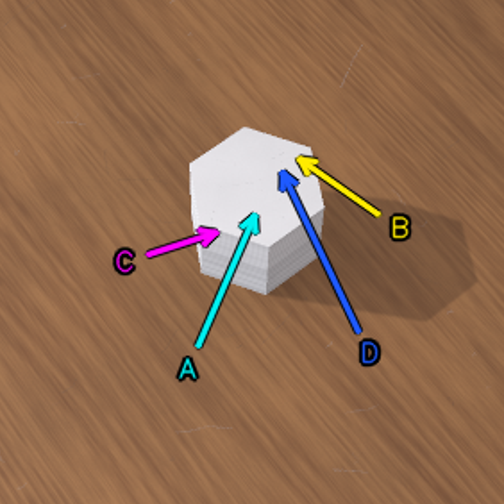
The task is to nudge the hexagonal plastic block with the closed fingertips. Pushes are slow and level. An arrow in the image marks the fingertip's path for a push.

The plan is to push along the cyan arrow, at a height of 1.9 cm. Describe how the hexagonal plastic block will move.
It slides along with almost no turn.

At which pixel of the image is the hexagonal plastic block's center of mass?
(255, 211)
